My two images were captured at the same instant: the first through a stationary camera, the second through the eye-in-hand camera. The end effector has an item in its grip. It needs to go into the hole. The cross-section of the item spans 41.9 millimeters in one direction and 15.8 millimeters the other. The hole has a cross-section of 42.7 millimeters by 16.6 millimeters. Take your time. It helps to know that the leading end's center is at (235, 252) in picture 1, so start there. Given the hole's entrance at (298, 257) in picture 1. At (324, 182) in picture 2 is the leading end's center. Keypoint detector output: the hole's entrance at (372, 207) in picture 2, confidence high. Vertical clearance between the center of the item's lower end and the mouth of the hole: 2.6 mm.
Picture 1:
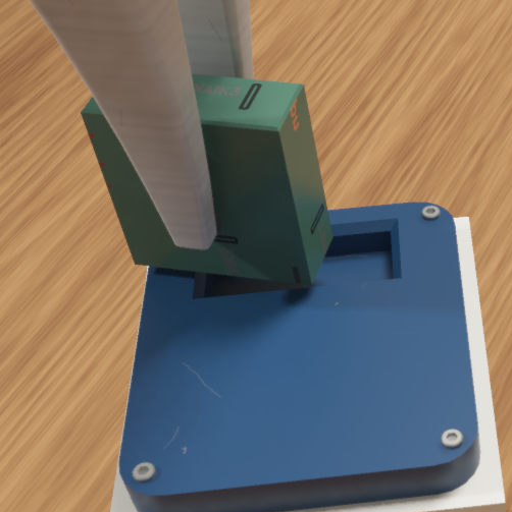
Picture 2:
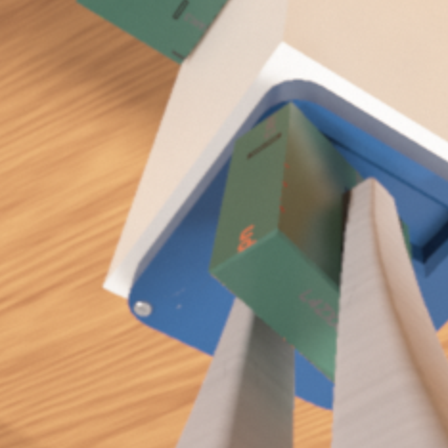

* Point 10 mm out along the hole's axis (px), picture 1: (291, 225)
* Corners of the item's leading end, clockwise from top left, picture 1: (164, 222), (330, 240), (310, 284), (138, 264)
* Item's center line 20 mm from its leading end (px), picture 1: (216, 185)
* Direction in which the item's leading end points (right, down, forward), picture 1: [0.03, 0.70, 0.71]
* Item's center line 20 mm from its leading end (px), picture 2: (322, 239)
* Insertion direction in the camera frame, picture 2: [0.01, -0.51, 0.86]
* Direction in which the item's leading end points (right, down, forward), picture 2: [0.01, -0.52, 0.86]
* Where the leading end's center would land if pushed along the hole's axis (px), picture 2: (324, 176)
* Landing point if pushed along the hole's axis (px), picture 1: (237, 260)
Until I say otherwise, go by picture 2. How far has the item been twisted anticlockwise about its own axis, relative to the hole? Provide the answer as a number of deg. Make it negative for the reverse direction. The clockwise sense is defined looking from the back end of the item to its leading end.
-17
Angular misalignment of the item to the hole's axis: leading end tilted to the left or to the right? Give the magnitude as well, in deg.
0°
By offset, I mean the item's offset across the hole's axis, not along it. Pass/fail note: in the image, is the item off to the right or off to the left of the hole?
Off to the left
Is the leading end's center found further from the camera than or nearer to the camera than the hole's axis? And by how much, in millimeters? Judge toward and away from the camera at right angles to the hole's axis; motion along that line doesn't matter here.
8.7 mm nearer
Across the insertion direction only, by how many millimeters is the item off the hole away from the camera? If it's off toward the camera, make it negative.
-8.7 mm
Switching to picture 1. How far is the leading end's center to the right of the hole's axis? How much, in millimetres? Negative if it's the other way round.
-13.5
